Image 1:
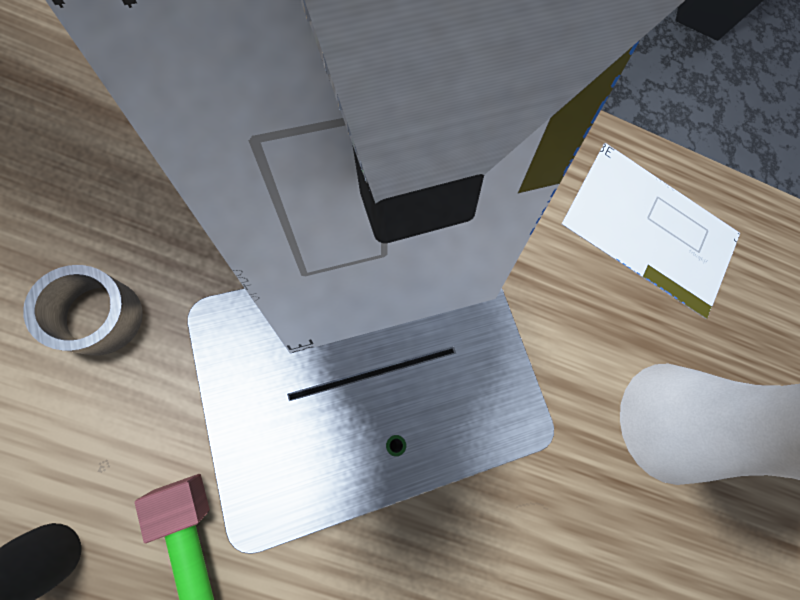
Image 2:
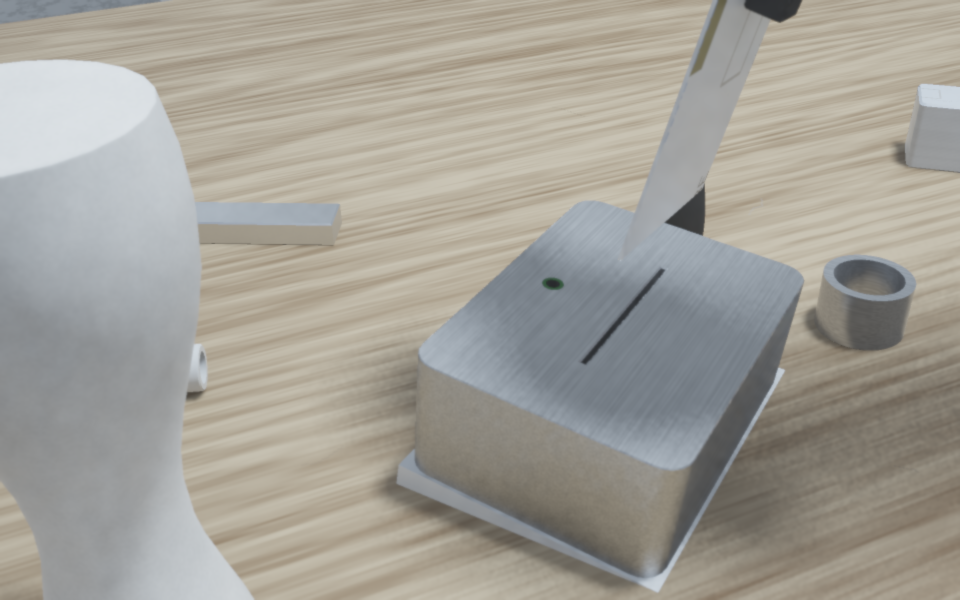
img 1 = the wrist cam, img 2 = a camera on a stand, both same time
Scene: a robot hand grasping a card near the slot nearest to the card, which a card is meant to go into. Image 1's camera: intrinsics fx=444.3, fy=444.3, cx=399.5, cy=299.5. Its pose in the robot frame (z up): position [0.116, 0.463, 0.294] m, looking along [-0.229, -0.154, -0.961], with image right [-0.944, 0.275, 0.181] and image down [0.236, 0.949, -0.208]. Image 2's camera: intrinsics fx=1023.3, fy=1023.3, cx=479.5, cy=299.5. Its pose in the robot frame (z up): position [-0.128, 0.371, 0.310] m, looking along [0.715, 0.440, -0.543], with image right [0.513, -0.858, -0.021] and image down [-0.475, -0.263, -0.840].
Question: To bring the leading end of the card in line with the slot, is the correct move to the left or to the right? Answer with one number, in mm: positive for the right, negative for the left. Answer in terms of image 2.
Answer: -5
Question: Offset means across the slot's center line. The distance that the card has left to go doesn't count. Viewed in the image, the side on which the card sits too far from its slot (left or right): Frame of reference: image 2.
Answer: Right
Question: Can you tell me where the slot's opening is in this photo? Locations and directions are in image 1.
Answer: (375, 372)
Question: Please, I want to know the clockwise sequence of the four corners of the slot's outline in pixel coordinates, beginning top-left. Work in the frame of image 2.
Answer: (660, 267), (665, 269), (587, 362), (581, 359)
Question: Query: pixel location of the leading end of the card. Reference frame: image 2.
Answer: (663, 221)
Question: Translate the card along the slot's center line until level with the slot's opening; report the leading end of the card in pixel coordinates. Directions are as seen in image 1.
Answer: (380, 349)
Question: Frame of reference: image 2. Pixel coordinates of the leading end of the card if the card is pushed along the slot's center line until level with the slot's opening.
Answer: (642, 326)
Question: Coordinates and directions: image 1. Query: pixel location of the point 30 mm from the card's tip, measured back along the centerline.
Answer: (398, 269)
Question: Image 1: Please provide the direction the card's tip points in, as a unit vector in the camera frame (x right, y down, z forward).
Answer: [-0.03, 0.40, 0.92]
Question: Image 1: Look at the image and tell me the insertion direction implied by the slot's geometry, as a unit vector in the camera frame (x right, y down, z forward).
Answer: [-0.15, 0.30, 0.94]
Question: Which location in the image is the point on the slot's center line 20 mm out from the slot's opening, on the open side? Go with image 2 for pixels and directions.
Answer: (637, 251)
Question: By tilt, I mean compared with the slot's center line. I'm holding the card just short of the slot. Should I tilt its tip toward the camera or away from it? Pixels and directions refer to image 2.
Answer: Away from the camera.
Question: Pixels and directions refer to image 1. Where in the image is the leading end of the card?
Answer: (395, 324)
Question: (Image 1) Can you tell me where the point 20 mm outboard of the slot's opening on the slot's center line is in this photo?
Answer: (382, 362)
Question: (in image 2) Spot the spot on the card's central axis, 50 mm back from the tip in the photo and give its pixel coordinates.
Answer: (734, 37)
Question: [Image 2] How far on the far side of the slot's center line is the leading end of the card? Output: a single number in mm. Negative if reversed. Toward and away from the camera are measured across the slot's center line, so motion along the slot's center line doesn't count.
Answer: -6
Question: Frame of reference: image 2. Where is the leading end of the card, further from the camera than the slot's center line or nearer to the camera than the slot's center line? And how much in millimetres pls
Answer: Nearer, 6 mm
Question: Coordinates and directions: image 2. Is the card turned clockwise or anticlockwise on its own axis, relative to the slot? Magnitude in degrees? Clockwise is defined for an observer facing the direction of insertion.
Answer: Clockwise, 1°
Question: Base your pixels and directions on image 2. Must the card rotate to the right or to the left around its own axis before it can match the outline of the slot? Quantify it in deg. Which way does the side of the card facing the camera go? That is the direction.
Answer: Right, 1°
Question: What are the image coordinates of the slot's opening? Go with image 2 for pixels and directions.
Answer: (626, 311)
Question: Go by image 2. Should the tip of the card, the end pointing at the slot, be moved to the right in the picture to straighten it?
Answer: Yes
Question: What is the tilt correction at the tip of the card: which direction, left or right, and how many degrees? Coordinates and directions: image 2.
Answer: Right, 9°
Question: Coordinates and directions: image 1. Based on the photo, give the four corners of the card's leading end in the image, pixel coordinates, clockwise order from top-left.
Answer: (295, 349), (489, 297), (490, 300), (295, 352)
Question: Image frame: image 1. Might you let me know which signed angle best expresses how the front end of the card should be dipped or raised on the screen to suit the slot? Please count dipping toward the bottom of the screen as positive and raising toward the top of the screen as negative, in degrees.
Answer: -6°
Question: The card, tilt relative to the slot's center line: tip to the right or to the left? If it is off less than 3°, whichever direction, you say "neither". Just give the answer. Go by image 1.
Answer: Right
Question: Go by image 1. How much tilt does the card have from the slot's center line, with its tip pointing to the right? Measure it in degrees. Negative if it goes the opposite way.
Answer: 7
